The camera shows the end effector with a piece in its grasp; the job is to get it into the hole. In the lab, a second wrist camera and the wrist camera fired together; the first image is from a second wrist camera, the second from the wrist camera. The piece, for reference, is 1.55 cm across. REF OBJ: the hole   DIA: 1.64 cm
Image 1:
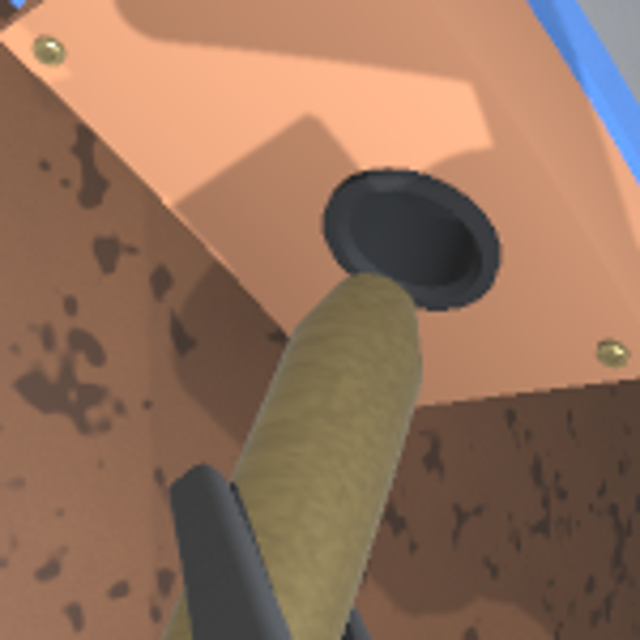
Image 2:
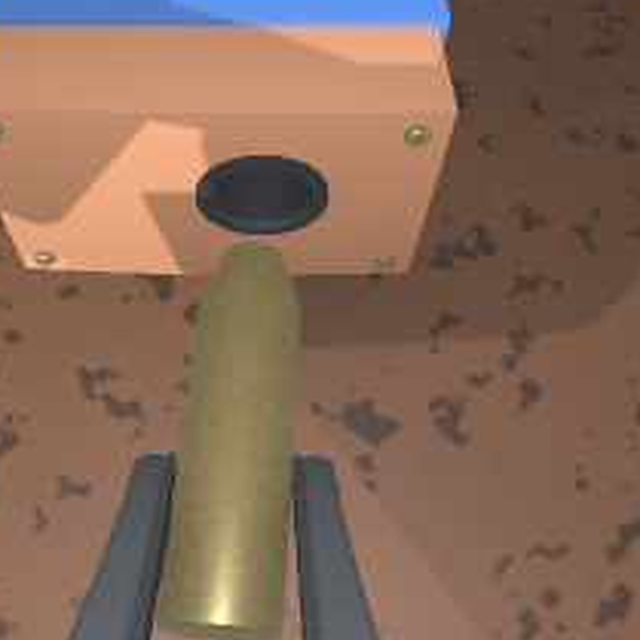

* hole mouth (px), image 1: [408, 247]
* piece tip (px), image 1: [374, 307]
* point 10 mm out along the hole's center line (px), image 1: [385, 305]
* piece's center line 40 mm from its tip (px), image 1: [273, 584]
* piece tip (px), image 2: [253, 261]
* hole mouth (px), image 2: [262, 201]
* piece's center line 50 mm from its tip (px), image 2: [225, 560]
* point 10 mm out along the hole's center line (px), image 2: [262, 252]
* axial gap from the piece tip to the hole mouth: 11.7 mm
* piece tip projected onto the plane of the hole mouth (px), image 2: [253, 202]
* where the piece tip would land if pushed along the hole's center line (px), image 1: [401, 239]
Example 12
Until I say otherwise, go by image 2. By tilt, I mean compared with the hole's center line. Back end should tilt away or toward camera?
away
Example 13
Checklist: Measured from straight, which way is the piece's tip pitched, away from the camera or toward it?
The tip is pitched 8° away from the camera.
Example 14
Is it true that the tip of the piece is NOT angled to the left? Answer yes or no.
yes
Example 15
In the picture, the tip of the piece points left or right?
right
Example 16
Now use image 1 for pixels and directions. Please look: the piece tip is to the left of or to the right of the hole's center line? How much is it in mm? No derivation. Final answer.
left, 1.2 mm
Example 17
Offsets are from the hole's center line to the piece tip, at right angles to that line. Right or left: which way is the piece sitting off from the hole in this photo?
left
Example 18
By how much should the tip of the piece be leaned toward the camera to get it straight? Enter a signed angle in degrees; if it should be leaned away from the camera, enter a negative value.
9°
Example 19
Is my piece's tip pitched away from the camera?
Yes.
